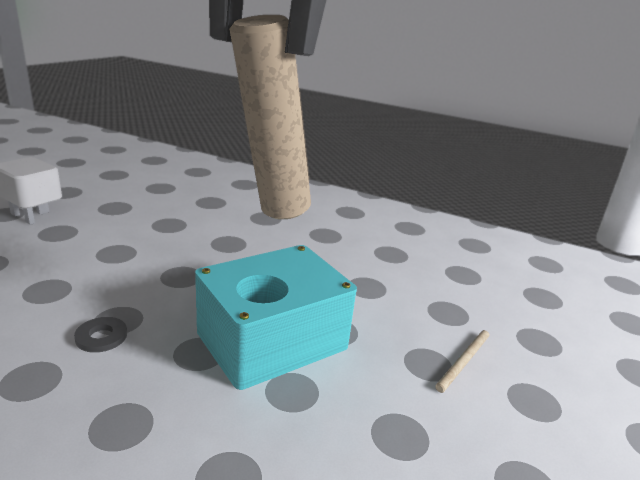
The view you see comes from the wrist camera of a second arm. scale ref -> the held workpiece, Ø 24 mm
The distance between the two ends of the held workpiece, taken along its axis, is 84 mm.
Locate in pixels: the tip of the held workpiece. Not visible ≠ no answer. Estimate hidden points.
(286, 208)

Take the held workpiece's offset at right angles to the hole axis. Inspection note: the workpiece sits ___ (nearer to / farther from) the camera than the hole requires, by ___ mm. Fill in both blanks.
Nearer to, 9 mm

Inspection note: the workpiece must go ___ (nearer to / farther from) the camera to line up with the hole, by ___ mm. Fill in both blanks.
Farther from, 9 mm

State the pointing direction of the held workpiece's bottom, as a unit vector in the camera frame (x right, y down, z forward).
[0.08, 0.81, 0.57]

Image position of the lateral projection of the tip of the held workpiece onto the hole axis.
(266, 199)

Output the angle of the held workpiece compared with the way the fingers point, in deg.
20

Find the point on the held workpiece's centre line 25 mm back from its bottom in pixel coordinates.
(279, 160)

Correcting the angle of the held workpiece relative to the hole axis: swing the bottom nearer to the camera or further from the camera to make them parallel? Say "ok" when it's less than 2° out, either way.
nearer

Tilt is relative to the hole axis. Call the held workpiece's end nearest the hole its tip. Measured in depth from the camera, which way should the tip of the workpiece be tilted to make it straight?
Toward the camera

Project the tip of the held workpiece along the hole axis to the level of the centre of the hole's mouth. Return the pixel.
(280, 298)

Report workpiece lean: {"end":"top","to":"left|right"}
{"end":"top","to":"left"}

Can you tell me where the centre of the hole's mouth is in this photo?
(262, 288)

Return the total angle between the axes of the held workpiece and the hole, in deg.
13
